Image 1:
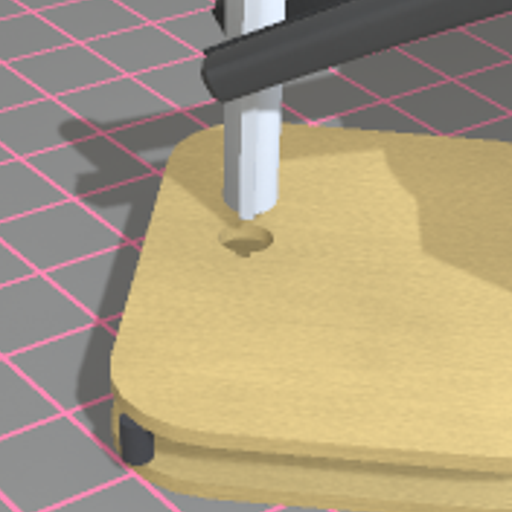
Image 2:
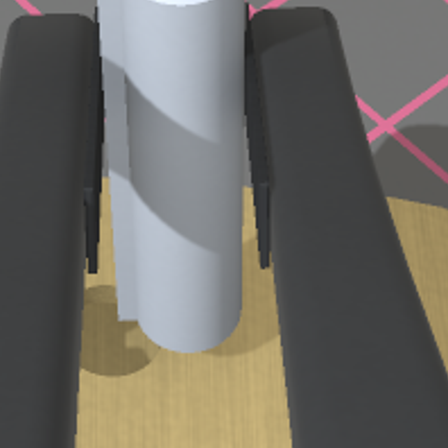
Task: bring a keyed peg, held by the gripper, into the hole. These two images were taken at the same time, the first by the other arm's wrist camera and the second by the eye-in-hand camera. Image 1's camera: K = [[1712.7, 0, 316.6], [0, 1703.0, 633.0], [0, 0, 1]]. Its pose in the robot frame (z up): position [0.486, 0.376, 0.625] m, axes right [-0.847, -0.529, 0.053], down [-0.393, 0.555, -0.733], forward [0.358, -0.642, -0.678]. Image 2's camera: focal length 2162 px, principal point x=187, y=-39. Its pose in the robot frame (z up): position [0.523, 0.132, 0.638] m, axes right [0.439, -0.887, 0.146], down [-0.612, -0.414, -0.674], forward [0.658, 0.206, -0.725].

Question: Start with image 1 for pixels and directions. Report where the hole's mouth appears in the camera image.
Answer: x=245, y=238

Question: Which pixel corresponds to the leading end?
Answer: x=250, y=199

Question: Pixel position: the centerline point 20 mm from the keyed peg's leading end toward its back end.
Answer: x=253, y=96

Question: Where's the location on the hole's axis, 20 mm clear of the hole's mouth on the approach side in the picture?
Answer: x=249, y=125

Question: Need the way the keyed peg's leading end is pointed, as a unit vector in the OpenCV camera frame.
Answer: [-0.05, 0.62, 0.79]

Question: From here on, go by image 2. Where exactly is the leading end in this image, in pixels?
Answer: x=188, y=310

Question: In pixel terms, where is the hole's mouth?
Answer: x=109, y=330

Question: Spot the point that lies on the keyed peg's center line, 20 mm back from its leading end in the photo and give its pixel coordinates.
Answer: x=185, y=169

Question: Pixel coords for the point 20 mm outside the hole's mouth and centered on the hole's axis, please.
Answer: x=139, y=191

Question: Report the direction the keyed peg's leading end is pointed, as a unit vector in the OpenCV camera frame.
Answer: [0.01, 0.67, 0.74]

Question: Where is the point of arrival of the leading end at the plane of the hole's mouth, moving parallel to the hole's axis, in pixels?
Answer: x=182, y=334

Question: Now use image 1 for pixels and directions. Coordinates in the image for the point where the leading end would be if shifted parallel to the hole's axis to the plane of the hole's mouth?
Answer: x=249, y=219

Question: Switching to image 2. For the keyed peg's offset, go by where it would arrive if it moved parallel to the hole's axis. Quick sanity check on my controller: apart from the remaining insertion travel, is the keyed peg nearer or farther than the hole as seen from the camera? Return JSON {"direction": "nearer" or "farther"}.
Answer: {"direction": "farther"}

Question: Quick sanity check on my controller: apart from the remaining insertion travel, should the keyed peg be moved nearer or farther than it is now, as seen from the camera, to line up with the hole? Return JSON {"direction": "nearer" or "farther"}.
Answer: {"direction": "nearer"}

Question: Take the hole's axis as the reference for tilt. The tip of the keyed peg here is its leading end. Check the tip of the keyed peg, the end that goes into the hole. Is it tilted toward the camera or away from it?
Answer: Away from it

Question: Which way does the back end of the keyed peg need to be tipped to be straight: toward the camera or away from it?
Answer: The back end needs to be tipped away from the camera.

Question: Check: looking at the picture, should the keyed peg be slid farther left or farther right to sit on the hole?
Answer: Farther left

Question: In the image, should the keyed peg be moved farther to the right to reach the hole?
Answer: No

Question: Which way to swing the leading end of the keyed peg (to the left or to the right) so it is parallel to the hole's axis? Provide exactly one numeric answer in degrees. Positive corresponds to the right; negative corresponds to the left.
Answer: -9

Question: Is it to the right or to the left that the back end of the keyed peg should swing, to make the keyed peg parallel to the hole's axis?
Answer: Right
